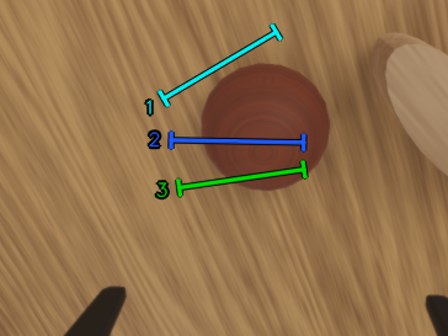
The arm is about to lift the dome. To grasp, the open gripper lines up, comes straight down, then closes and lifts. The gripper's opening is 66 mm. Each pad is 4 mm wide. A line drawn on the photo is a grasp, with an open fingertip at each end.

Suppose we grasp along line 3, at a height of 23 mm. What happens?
A finger hits the dome on the way in.
